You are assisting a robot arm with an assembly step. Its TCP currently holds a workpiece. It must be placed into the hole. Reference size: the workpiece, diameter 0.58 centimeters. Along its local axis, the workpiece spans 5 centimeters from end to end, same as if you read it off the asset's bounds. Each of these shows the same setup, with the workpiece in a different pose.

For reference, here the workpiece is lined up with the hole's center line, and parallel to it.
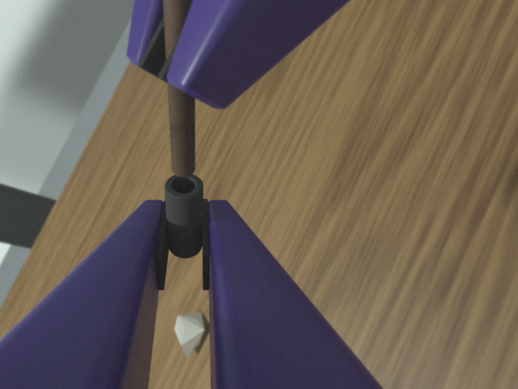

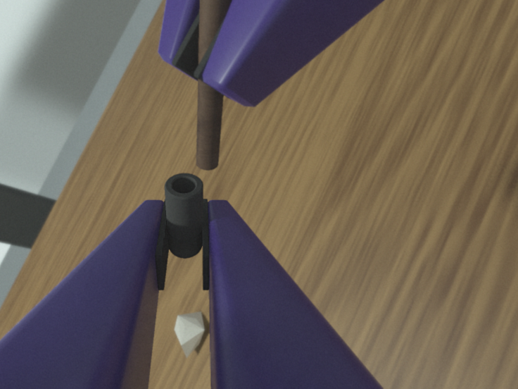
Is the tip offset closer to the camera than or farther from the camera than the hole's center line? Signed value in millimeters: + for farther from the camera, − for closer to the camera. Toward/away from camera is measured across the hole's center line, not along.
2.9

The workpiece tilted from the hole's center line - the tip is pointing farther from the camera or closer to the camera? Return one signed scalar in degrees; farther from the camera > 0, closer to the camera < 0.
2

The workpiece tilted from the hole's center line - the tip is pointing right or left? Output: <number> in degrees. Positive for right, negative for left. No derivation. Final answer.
-1

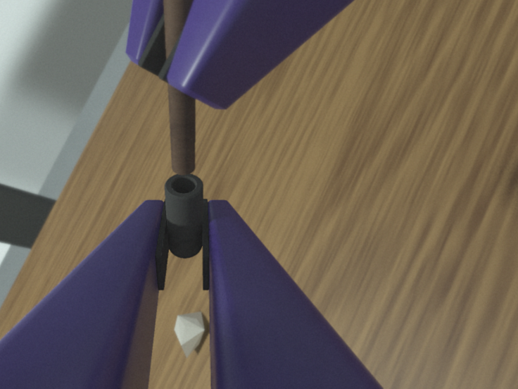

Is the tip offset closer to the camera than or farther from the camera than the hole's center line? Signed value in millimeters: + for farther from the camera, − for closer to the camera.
-0.1

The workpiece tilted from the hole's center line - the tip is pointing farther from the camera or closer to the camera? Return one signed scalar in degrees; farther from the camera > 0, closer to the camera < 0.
2

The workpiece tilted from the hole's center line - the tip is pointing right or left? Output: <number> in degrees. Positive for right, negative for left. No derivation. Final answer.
0
